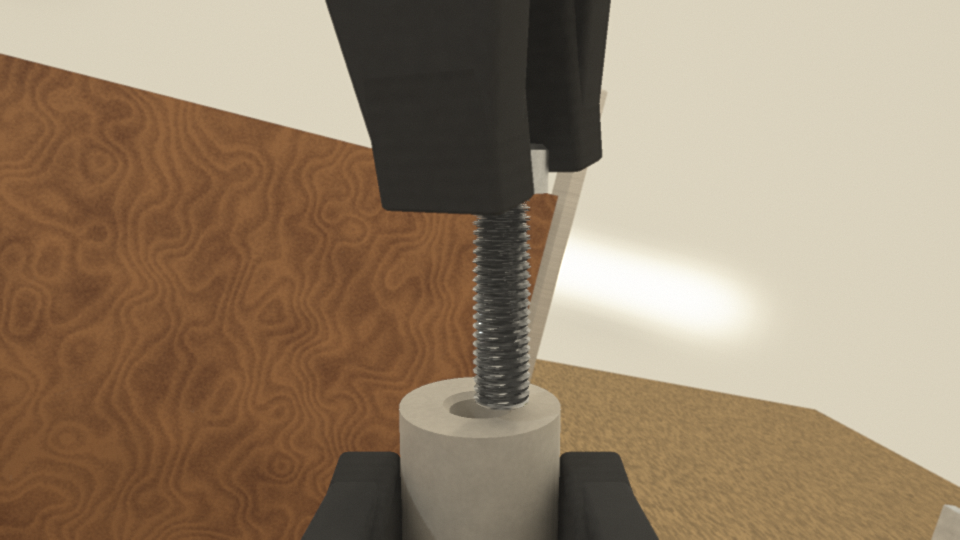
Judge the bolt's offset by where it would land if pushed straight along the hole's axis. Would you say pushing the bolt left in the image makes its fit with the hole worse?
No

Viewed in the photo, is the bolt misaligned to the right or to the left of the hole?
Right

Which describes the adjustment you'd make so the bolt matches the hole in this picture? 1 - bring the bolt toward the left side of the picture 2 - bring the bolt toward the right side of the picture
1

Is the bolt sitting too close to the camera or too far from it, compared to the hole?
Too close

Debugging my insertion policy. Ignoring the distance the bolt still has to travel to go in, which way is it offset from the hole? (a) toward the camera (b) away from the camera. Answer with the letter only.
a
